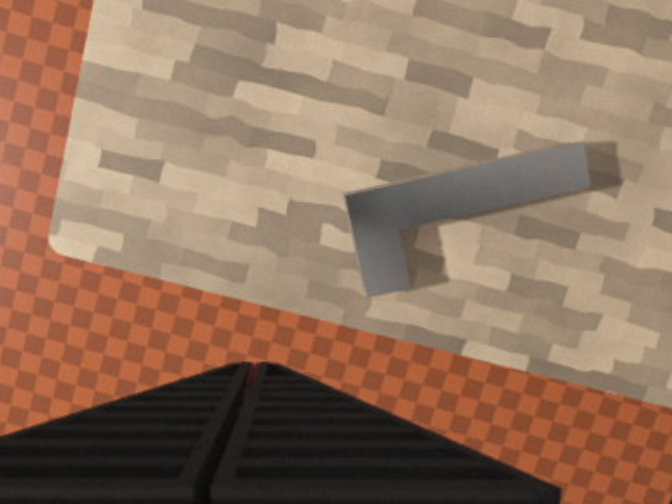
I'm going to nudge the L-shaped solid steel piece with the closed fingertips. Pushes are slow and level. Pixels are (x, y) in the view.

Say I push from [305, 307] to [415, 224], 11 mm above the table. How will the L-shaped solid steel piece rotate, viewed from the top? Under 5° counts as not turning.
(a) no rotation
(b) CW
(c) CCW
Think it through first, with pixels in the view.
In the view, it goes mostly right.
The center of mass is at [445, 204].
The push's line passes through the center of mass.
Pushing right, through the center of mass, slides it with almost no turn.
Answer: a
